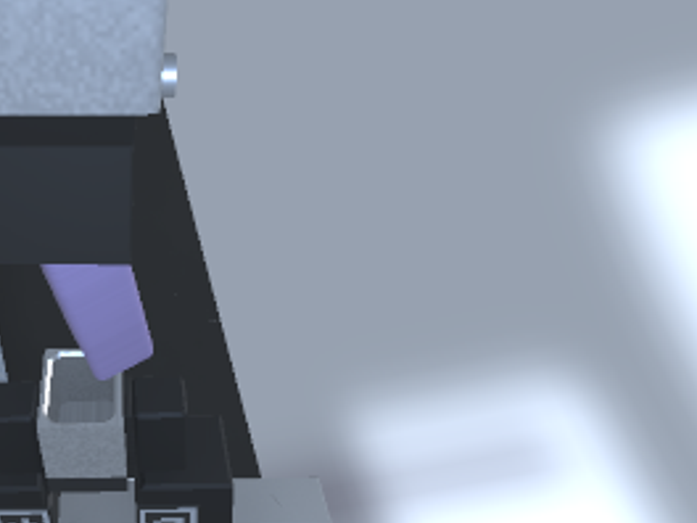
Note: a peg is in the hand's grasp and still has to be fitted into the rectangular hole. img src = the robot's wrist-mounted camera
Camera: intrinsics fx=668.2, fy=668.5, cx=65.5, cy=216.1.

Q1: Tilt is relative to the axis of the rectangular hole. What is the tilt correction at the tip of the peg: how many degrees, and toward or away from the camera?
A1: 17° toward the camera
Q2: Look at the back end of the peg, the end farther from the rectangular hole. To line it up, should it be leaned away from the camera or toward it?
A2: Away
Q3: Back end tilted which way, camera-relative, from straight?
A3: Toward the camera.
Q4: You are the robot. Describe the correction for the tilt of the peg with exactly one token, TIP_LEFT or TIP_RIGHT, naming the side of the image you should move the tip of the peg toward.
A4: TIP_LEFT
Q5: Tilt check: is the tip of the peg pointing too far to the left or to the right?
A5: right
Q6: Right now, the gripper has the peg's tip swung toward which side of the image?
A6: Right
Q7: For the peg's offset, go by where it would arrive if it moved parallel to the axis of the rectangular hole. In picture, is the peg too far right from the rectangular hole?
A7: Yes
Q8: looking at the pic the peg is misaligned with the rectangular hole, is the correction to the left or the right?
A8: to the left
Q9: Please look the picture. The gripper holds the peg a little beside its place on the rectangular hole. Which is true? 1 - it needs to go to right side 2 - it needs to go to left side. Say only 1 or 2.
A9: 2
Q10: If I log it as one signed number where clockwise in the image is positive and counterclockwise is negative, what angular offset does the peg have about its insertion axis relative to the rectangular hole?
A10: -24°
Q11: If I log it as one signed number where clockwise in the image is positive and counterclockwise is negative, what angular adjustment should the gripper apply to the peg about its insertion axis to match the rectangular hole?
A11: 24°
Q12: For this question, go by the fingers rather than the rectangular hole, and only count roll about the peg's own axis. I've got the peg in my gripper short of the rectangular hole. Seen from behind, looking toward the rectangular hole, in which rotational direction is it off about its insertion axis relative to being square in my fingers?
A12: Counter-clockwise
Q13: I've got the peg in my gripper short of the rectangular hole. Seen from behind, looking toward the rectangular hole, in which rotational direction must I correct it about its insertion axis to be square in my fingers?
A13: Clockwise
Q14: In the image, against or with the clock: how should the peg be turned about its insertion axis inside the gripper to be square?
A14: with the clock
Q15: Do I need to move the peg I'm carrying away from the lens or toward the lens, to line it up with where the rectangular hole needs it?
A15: I need to move it away from the lens.
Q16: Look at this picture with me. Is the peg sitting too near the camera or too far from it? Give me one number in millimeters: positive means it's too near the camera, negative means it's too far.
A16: +5.5 mm
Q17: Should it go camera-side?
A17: No.
